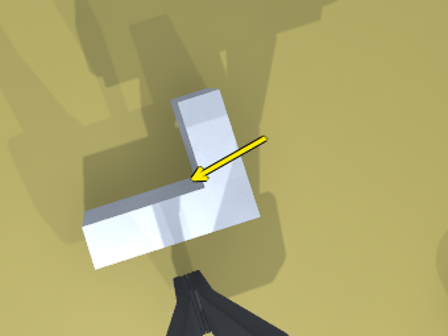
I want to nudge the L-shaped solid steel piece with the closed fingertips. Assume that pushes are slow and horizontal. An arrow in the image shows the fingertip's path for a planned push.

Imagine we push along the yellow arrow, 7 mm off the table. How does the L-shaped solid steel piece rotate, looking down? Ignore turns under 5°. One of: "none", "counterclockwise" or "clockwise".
none
